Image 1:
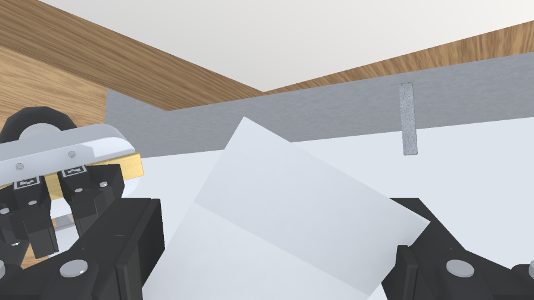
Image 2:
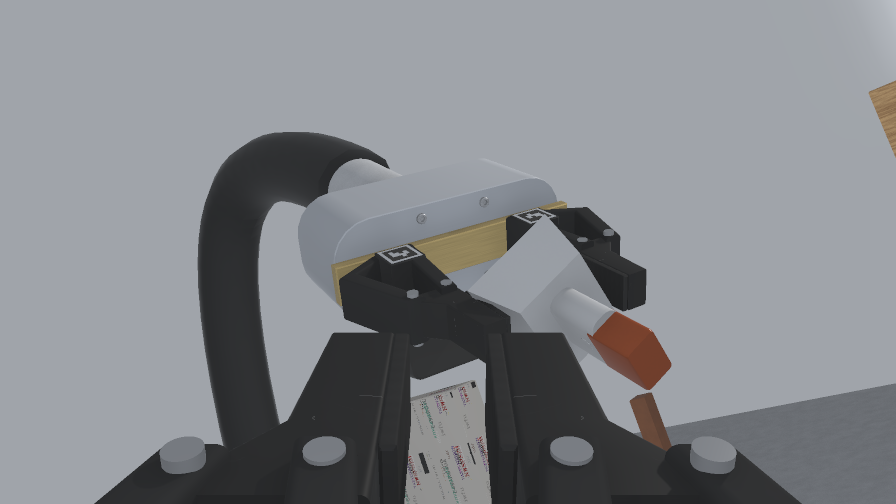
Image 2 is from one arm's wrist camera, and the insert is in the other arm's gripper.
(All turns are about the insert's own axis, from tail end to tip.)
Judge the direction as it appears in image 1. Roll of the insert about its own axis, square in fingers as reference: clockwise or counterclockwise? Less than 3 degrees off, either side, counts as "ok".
clockwise

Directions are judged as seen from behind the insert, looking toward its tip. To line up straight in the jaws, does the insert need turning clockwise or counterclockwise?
counterclockwise

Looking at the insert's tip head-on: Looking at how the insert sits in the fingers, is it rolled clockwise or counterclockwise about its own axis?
counterclockwise
